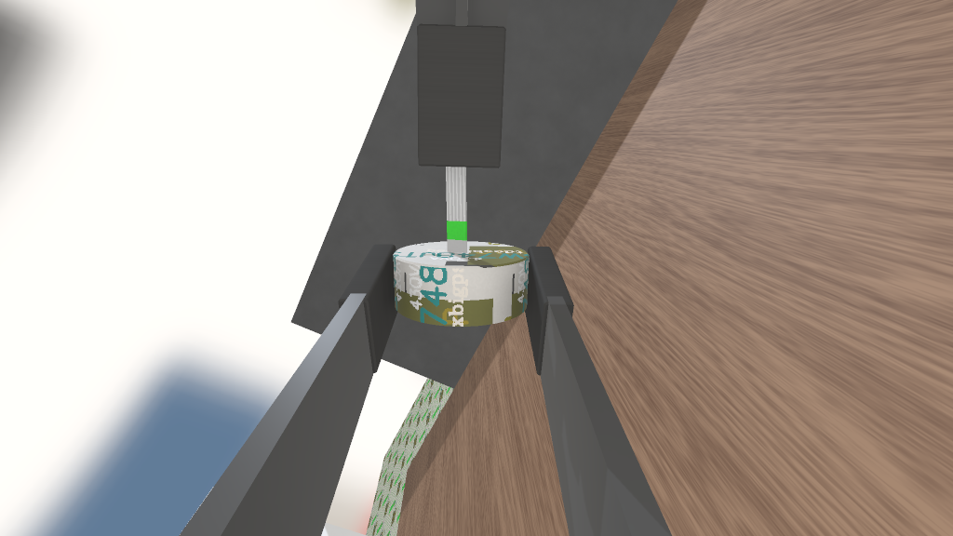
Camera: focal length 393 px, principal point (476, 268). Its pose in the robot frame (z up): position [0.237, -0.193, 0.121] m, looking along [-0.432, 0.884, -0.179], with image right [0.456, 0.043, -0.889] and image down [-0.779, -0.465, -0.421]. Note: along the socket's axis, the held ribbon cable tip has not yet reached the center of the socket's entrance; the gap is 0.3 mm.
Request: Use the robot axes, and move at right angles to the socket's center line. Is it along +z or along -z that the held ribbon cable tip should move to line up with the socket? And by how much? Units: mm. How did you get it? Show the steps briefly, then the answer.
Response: Move right ≈ -6.2 mm, along [0.43, 0.11, -0.90]
Move to the far side ≈ -3.4 mm, along [-0.27, 0.96, -0.01]
z: -6.2 × -0.9 + -3.4 × -0.01 = 5.6 mm
So: +z, 5.6 mm
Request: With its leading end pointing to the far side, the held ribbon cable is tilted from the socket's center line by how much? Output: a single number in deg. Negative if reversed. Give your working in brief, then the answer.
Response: If it were straight, the held ribbon cable would be seen about 79° from end-on
It's seen about 81° from end-on
Its back end leans 81 - 79 = 2° to the far side, so its leading end points to the near side
So: -2
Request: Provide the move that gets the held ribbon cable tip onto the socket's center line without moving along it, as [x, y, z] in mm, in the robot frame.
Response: [-1.7, -3.9, 5.6]
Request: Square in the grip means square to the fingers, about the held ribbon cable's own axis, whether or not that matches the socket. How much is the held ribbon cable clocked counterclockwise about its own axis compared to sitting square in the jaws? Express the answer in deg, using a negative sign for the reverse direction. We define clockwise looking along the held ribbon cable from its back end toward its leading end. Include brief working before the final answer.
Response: Across its leading end, its midline runs from (448, 251) to (466, 252)
Square in the fingers, that would run from (446, 252) to (468, 252)
So it's rolled about 29° clockwise
So: -29
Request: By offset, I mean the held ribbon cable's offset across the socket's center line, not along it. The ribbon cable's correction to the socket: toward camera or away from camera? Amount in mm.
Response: Toward camera, 3.4 mm.
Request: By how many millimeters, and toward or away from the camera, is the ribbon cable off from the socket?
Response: 3.4 mm away from the camera.
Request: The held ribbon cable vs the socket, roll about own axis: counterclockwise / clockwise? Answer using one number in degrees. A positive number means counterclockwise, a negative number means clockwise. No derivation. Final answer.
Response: -29
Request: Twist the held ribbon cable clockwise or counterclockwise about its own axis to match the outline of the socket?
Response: Counterclockwise
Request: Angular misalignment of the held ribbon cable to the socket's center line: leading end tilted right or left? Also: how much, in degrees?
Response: Right, 1°
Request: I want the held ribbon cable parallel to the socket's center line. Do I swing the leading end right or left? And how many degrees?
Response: Left, 1°
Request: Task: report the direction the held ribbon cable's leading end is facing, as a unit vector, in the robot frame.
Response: [-0.85, -0.28, -0.46]
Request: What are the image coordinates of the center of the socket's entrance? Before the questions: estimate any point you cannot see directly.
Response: (437, 254)
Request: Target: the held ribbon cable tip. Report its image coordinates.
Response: (457, 252)
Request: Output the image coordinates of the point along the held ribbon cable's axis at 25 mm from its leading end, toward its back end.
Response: (455, 172)
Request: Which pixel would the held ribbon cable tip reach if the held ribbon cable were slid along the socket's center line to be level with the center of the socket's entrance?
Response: (457, 252)
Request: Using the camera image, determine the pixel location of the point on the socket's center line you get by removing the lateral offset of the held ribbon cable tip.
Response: (437, 254)
